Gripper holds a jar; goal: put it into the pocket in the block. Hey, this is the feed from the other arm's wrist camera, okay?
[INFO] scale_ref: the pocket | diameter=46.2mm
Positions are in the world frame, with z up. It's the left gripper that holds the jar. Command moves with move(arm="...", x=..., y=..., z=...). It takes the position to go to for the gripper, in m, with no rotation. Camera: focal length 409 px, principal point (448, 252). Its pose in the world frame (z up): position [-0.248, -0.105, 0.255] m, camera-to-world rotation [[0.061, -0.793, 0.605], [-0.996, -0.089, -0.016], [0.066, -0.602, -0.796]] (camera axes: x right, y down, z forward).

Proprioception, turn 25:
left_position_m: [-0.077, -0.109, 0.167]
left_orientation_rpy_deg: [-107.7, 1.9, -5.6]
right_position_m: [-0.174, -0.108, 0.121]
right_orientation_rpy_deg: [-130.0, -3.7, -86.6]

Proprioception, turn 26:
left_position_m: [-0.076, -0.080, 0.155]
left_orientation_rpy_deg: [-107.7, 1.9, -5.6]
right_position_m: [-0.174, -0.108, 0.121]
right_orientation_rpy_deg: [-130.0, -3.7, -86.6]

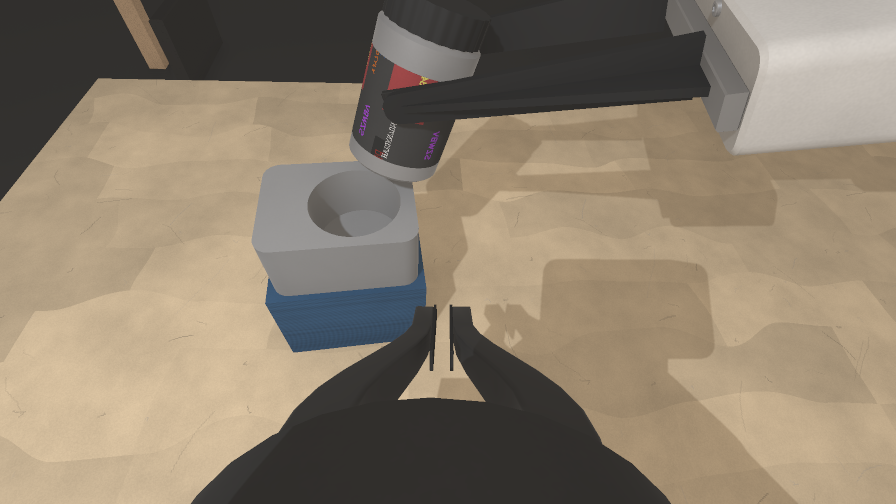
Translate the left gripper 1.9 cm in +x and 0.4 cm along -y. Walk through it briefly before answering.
Now at [-0.076, -0.080, 0.155]
Move by [0.019, -0.004, 0.000]
x: -0.076 + 0.019 = -0.057
y: -0.080 - 0.004 = -0.084
z: 0.155 + 0.000 = 0.155
=> move(arm="left", x=-0.057, y=-0.084, z=0.155)
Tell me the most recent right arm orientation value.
[-130.0, -3.7, -86.6]
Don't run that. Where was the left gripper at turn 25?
[-0.077, -0.109, 0.167]
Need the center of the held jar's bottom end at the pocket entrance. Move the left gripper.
move(arm="left", x=-0.096, y=-0.063, z=0.142)
